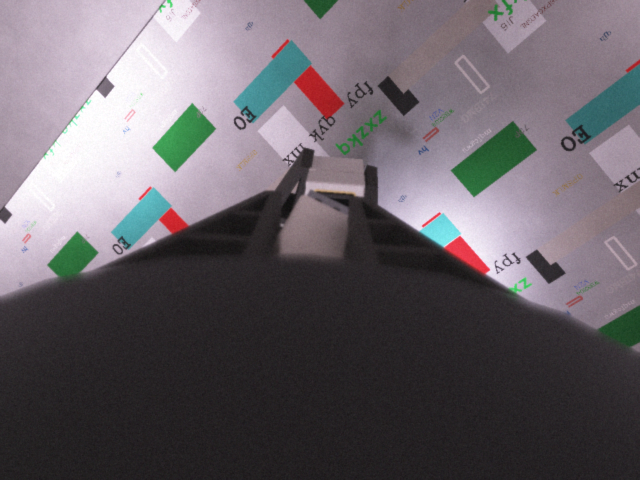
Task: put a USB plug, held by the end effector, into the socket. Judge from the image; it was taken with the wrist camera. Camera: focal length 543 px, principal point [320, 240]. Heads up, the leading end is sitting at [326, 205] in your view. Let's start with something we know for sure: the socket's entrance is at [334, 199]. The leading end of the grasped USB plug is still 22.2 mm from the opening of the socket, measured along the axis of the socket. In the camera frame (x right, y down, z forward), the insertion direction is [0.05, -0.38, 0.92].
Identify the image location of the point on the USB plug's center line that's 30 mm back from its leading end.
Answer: [309, 246]
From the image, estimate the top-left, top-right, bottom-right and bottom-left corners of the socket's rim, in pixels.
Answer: [315, 190], [354, 193], [353, 208], [314, 205]
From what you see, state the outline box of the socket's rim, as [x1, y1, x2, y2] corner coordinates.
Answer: [314, 190, 354, 208]
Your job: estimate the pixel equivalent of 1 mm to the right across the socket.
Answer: 3.2
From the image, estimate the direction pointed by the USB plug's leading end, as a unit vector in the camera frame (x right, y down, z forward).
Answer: [0.14, -0.37, 0.92]
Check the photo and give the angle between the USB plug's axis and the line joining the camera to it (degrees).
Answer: 19.3°
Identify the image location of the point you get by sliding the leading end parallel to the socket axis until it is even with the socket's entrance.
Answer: [329, 182]
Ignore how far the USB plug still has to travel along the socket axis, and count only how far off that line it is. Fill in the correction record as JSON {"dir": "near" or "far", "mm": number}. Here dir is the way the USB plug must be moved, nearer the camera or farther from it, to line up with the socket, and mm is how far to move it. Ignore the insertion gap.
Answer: {"dir": "far", "mm": 5.3}
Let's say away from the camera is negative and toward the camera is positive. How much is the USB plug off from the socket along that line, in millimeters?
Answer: +5.3 mm
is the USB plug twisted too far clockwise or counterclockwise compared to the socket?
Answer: clockwise
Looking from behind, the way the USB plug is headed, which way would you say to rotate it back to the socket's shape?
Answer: Counterclockwise.
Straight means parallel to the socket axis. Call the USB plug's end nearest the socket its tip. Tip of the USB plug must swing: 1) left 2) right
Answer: 1
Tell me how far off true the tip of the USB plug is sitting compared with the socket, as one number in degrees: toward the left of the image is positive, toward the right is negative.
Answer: -4.8°
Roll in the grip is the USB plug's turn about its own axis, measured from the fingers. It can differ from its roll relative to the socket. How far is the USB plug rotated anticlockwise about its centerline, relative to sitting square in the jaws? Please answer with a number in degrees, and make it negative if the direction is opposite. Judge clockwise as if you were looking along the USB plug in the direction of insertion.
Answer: -21.3
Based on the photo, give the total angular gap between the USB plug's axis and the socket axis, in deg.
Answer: 4.8°
